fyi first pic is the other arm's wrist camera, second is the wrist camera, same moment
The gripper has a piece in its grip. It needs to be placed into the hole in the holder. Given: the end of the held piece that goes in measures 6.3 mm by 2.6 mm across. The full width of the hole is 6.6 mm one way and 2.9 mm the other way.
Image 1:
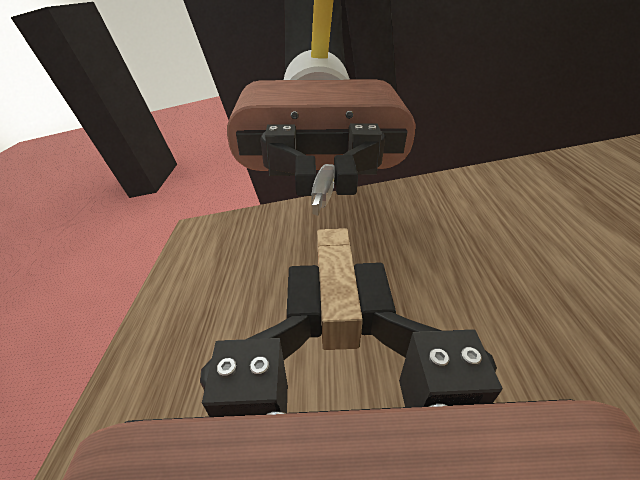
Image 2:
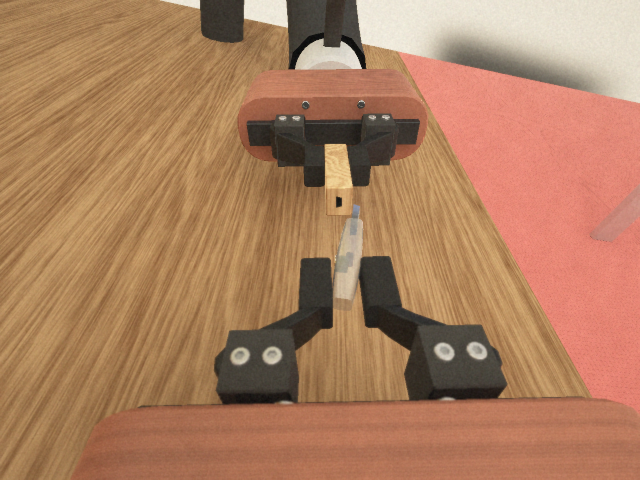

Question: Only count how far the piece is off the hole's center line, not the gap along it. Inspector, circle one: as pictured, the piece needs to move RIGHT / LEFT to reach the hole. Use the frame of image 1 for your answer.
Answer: Right
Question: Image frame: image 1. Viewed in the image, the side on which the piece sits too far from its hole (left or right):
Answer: Left
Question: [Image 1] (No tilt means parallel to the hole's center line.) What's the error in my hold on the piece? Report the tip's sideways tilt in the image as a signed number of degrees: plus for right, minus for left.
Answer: -10°
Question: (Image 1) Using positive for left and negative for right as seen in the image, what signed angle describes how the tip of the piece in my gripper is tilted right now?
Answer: 10°
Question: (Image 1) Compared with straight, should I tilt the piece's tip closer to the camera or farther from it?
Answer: Farther from the camera.
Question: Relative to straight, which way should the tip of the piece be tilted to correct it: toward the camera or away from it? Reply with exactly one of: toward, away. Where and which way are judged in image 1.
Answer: away
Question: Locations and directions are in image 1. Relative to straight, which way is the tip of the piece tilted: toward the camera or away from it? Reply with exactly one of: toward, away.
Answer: toward
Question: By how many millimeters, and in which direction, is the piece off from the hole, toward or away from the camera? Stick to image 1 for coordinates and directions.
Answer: 7.1 mm toward the camera
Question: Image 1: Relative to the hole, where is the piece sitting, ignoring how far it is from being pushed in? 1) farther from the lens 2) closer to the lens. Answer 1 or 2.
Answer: 2
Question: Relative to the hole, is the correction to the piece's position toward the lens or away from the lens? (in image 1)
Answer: Away from the lens
